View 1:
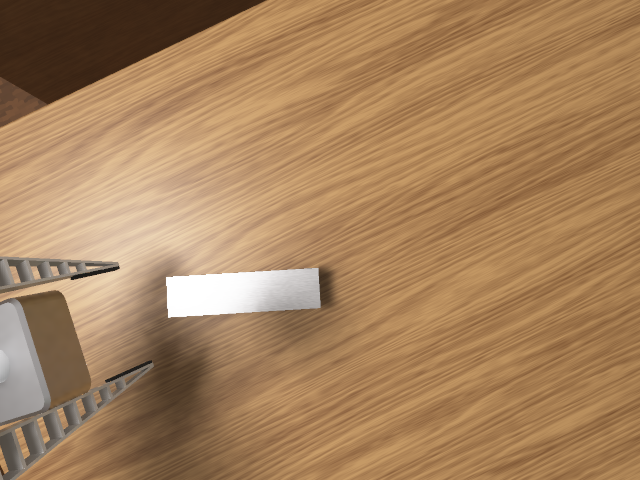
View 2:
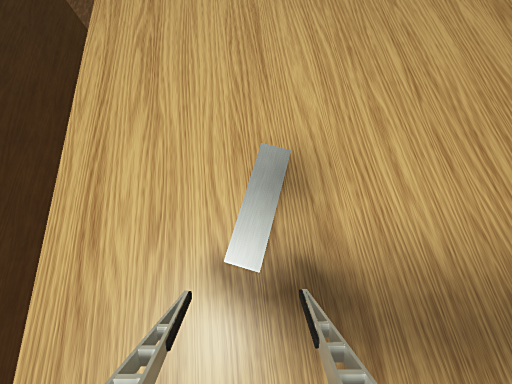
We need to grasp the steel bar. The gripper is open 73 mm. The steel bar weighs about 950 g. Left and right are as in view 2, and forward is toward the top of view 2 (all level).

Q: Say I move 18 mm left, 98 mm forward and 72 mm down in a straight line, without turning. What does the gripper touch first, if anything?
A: The steel bar
